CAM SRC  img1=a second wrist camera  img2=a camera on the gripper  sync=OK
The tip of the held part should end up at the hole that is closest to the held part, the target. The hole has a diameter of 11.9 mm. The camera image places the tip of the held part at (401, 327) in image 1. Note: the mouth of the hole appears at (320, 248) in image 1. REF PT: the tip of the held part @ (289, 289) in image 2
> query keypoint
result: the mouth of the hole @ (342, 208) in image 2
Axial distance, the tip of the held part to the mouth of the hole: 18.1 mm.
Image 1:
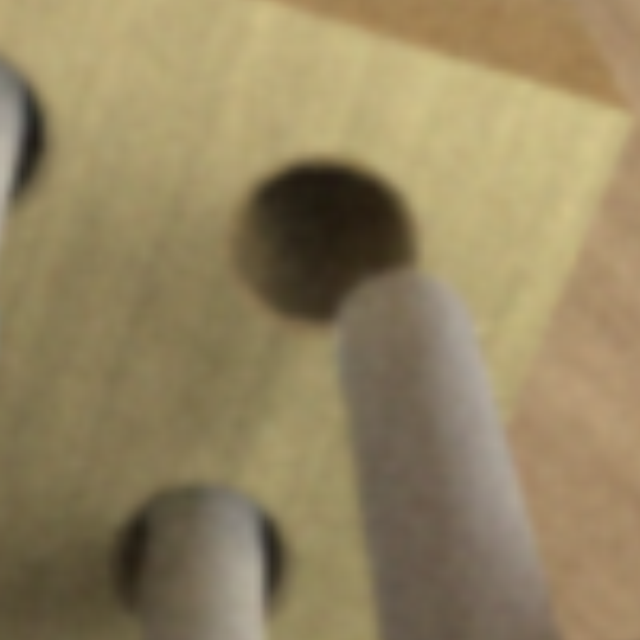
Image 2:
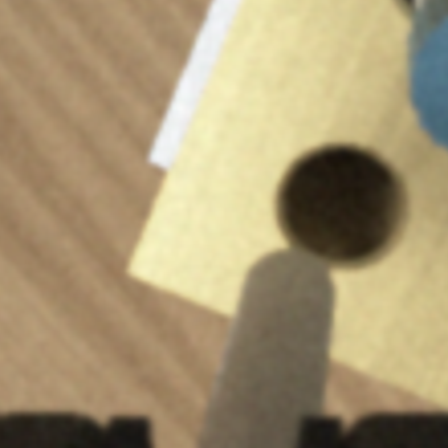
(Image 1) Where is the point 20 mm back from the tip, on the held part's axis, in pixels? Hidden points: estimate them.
(436, 487)
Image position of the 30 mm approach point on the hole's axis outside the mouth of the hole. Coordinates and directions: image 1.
(344, 441)
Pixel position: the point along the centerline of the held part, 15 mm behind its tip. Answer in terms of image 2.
(277, 354)
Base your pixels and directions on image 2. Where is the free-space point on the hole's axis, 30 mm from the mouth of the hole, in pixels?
(333, 329)
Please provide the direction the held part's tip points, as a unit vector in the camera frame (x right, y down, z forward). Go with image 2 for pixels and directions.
[-0.03, -0.44, 0.90]
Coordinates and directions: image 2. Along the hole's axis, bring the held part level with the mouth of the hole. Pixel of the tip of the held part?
(299, 221)
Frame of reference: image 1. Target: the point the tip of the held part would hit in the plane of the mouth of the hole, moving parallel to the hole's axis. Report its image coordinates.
(381, 221)
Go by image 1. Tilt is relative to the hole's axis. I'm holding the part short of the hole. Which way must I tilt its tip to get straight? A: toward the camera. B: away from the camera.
B
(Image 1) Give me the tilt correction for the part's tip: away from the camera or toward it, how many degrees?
Away from the camera, 2°
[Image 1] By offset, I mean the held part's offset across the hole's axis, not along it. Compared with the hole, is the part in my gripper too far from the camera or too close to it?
It's too close to the camera.
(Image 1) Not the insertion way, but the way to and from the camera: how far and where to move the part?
1.2 mm farther from the camera
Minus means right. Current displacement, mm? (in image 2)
4.1 mm
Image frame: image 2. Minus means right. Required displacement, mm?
-4.1 mm
